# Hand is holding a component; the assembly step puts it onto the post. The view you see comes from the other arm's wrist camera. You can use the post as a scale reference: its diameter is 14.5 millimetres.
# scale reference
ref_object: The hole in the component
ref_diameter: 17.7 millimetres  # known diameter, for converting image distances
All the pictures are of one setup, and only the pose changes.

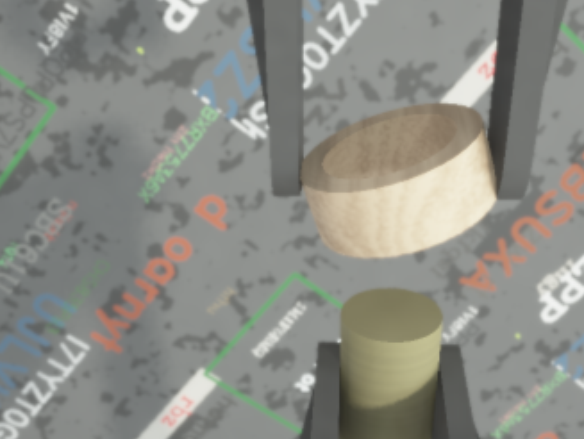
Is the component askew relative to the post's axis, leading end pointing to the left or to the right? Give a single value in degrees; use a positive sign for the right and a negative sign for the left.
18
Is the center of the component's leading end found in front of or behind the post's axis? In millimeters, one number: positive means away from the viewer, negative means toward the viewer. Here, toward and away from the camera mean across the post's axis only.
0.8
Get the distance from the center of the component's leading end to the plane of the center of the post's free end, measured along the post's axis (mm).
16.1 mm

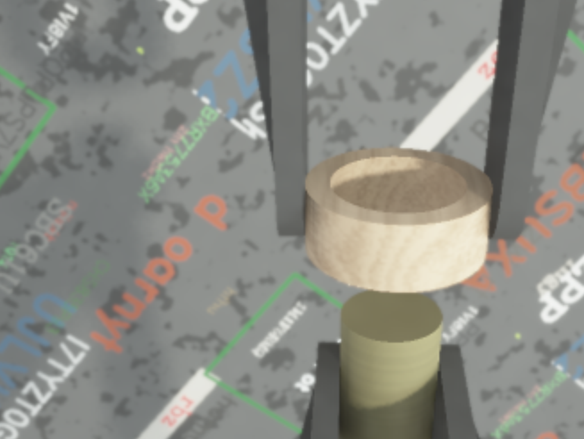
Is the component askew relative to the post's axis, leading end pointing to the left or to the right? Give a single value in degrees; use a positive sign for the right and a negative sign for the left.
0
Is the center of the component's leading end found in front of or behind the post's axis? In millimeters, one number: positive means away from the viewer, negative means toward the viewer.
0.0
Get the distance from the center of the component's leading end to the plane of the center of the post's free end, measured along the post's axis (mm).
10.7 mm

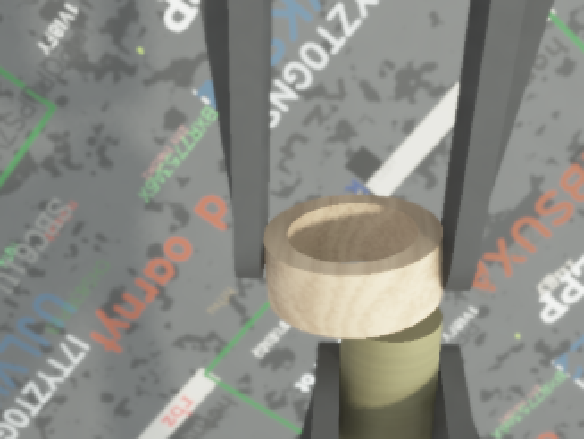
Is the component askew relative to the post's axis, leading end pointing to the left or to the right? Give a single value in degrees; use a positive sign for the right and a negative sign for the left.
3
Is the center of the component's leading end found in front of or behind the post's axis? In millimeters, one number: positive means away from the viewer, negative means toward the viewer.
0.2
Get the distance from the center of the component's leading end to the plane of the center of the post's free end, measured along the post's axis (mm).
3.3 mm

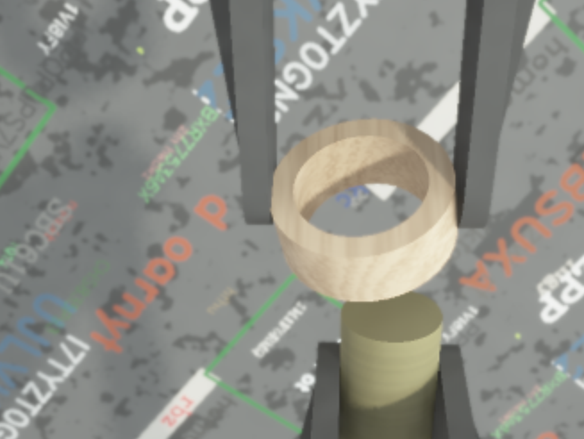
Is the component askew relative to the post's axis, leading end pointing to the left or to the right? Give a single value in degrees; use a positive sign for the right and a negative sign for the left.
7
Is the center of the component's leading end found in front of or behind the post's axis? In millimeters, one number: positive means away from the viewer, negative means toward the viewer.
3.0
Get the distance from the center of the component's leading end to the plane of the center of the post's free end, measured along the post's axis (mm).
11.4 mm

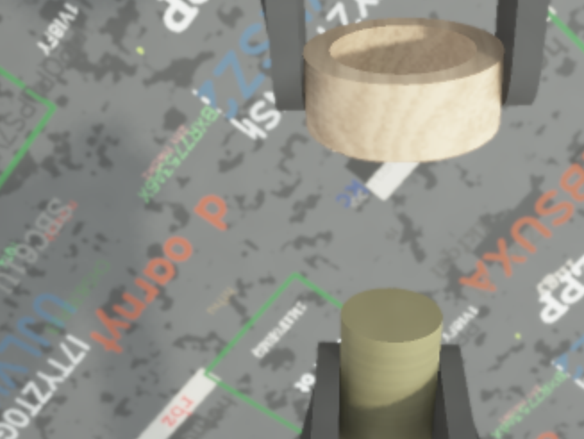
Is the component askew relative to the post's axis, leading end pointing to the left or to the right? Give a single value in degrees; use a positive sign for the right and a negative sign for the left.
2
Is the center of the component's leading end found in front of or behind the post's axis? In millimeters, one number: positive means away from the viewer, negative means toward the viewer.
2.0
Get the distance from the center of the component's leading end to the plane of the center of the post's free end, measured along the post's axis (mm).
27.7 mm

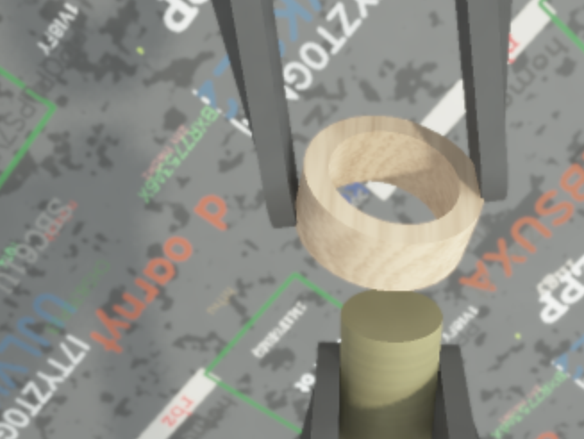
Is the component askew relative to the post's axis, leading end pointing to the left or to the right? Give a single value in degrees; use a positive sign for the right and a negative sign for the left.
-11
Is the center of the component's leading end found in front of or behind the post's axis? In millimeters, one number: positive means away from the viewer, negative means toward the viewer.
5.1
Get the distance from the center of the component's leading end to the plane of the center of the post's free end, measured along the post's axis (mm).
11.3 mm

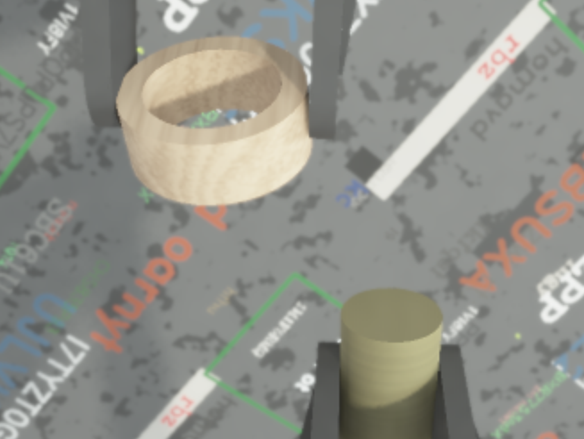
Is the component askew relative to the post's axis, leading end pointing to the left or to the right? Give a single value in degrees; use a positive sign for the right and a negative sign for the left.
3
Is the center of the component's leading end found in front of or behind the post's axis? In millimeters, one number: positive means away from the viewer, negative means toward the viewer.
6.6
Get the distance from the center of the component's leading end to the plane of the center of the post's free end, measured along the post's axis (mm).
22.4 mm
